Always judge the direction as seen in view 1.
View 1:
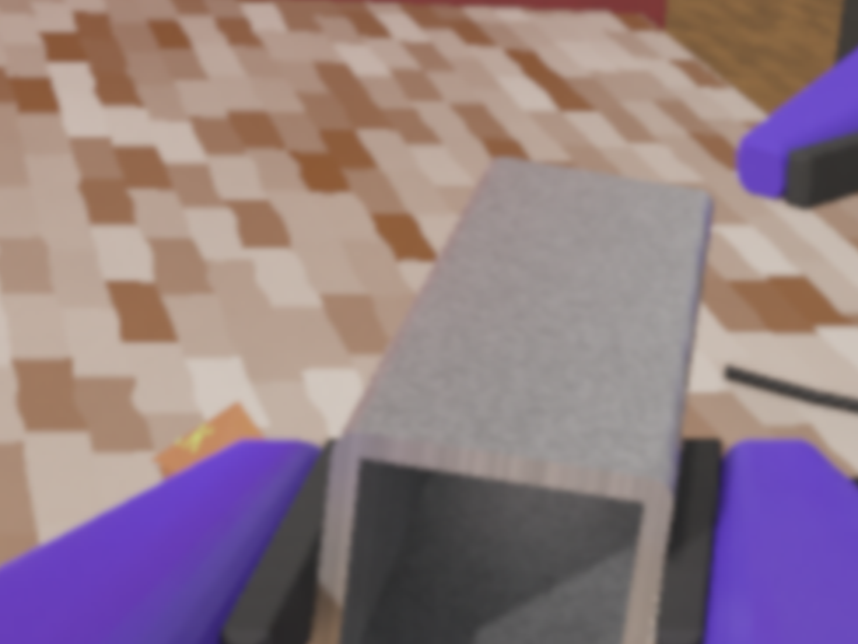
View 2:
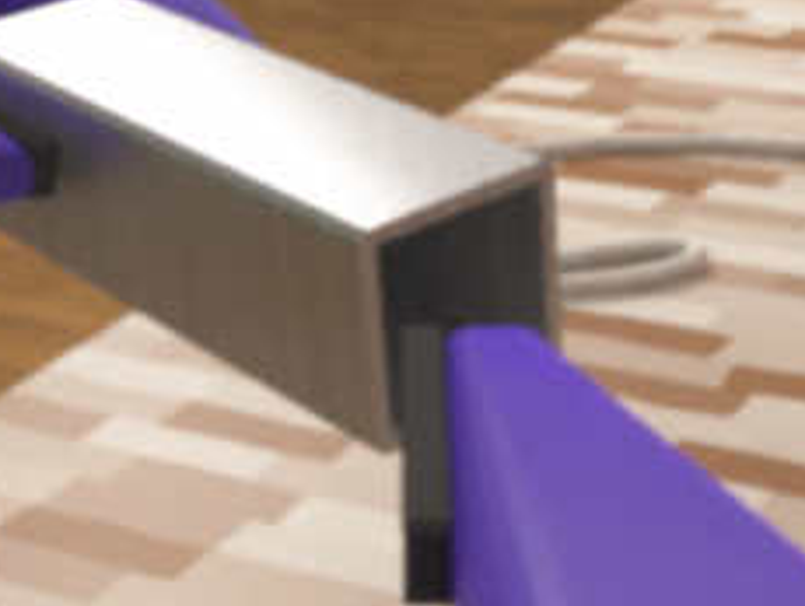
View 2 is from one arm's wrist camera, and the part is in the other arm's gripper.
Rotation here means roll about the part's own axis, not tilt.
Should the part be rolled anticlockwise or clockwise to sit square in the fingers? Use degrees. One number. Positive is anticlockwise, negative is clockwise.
+10
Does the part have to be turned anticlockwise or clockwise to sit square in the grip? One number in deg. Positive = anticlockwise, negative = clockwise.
+10
